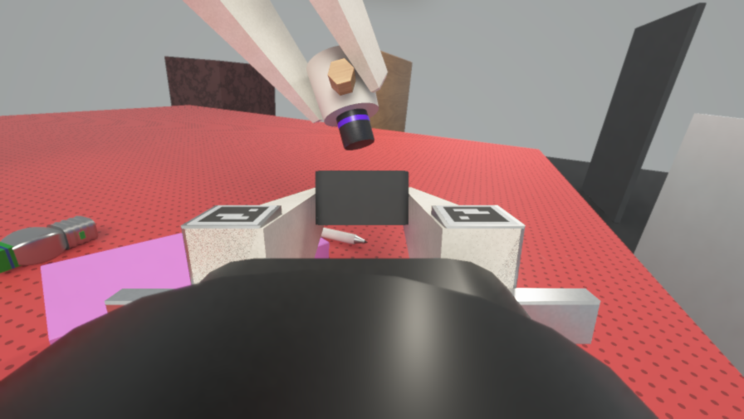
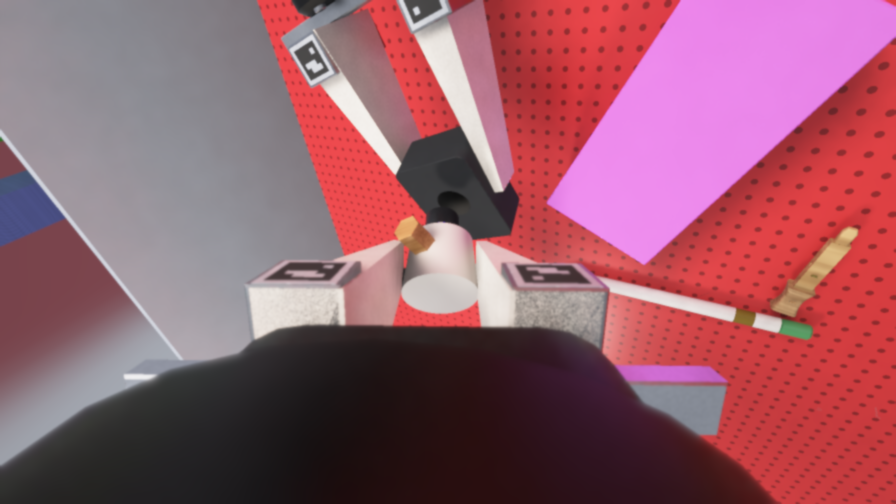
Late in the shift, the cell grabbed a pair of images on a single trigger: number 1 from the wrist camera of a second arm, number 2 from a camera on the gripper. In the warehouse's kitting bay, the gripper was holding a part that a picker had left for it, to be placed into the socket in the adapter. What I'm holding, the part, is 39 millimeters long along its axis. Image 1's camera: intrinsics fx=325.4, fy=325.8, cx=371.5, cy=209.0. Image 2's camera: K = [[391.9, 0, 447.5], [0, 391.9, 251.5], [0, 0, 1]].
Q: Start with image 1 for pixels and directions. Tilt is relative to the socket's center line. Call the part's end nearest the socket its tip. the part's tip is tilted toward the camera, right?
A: yes
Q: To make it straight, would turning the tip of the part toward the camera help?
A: No
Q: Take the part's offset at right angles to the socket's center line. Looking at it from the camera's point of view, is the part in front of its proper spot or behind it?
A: front
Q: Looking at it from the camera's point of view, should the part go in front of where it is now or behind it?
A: behind
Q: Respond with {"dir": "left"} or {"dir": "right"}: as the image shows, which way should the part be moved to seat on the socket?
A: {"dir": "right"}
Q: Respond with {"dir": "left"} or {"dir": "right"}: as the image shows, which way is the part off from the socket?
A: {"dir": "left"}
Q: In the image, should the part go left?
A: No
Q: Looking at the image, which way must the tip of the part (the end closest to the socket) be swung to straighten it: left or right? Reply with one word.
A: left
